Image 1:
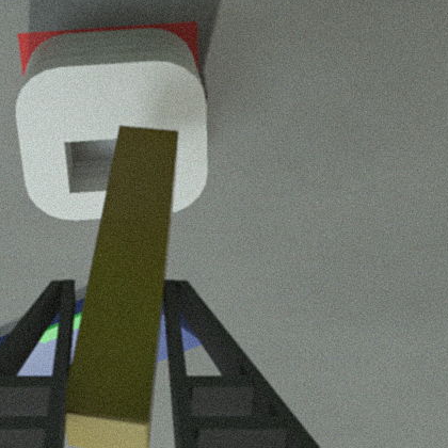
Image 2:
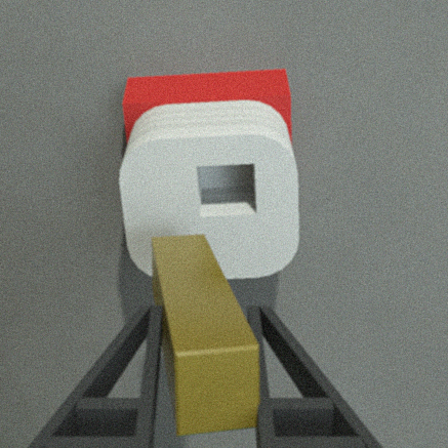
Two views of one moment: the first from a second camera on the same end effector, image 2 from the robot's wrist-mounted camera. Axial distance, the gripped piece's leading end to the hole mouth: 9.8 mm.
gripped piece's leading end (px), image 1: [148, 146]
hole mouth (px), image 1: [96, 166]
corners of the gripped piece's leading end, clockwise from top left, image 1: [119, 123], [179, 129], [176, 168], [120, 163]
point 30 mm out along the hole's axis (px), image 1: [93, 271]
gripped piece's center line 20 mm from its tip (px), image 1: [134, 243]
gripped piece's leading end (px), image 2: [178, 261]
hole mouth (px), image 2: [227, 190]
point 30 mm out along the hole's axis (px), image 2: [230, 287]
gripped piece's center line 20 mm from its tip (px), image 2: [190, 301]
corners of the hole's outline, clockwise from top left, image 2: [196, 166], [254, 163], [257, 214], [200, 216]
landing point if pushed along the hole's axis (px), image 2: [180, 232]
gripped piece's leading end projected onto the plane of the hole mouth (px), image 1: [145, 120]
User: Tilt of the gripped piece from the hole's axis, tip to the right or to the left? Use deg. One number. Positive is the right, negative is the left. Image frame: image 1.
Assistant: 10
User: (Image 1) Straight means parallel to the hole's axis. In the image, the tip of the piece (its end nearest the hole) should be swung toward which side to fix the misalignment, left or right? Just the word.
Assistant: left
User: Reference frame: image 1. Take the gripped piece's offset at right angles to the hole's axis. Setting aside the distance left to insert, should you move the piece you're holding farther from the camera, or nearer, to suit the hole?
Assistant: Farther
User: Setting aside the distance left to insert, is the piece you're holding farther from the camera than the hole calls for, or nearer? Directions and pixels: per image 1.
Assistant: Nearer
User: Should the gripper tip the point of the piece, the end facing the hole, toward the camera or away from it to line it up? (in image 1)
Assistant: Away from it
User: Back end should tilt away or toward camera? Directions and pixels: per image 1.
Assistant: toward
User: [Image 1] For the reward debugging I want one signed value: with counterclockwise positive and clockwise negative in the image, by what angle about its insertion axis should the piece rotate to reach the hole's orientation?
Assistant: 4°
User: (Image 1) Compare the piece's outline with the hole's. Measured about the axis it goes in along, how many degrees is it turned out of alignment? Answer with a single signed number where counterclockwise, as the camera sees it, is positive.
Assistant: -4 degrees
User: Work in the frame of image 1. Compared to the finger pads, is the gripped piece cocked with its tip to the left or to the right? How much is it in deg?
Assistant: 8° right
